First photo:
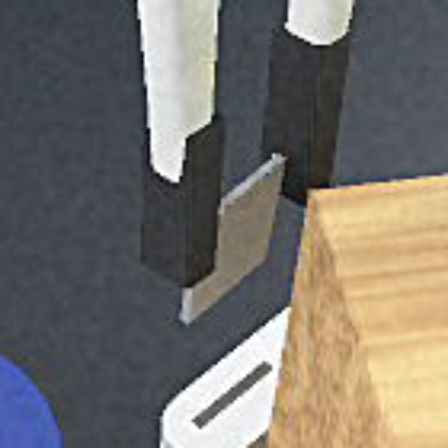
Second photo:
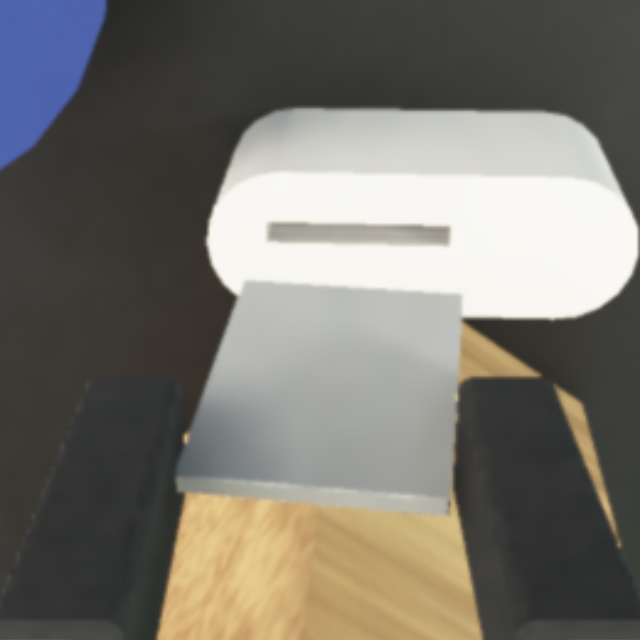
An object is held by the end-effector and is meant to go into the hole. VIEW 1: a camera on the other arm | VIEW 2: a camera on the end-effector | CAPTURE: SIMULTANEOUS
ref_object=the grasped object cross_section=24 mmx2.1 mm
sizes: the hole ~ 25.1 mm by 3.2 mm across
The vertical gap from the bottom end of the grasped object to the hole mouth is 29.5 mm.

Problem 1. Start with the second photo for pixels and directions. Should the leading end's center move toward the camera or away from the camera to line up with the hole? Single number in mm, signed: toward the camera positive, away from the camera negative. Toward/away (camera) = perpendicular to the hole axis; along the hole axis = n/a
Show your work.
The second photo: leading end at (353, 293), hole at (358, 234)
The first photo: leading end at (223, 289), hole at (233, 394)
Let g be the gap along the axis, d the offset away from the second photo's camera, and s the offset to the right in the second photo
s ≈ -0.1 mm
In the second photo it looks 6.5 mm out along the axis: 0.41 g + 0.91 d = 6.5
In the first photo it looks 21.7 mm out along the axis: 0.63 g - 0.49 d + 0.6 s = 21.7
Solving: g = 29.7 mm, d = -6.2 mm
So: -6.2
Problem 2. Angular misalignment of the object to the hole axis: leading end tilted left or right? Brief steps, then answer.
Leading end at (353, 293)
30 mm back along its center line: (313, 480)
If it were straight, that would be at (341, 454)
The difference has a component of 26.9 px left
At about 11.51 px/mm, that's 26.9 / 11.51 = 2.3 mm
Its tail end leans asin(2.3 / 30) = 4° that way, so its leading end points right
So: right
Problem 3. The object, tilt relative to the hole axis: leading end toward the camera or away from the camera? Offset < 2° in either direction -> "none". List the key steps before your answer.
Leading end at (353, 293)
30 mm back along its center line: (313, 480)
If it were straight, that would be at (341, 454)
The difference has a component of 30.7 px away from the camera
At about 9.34 px/mm, that's 30.7 / 9.34 = 3.3 mm
Its tail end leans asin(3.3 / 30) = 6° that way, so its leading end points toward the camera
So: toward
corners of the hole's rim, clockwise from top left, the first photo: (190, 421), (264, 360), (275, 367), (200, 429)
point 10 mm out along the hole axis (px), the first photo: (236, 365)
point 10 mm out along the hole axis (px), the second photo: (356, 266)
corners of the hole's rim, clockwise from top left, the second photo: (265, 221), (452, 225), (450, 246), (266, 242)
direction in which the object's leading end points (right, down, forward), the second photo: [0.14, -0.57, 0.81]
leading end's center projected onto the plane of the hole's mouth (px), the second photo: (360, 191)
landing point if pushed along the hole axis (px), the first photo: (213, 378)
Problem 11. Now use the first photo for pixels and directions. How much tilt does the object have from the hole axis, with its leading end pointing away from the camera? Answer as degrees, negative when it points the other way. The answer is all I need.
7
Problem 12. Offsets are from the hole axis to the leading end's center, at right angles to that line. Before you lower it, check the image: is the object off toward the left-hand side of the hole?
Yes
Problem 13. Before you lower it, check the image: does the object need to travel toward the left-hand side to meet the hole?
No
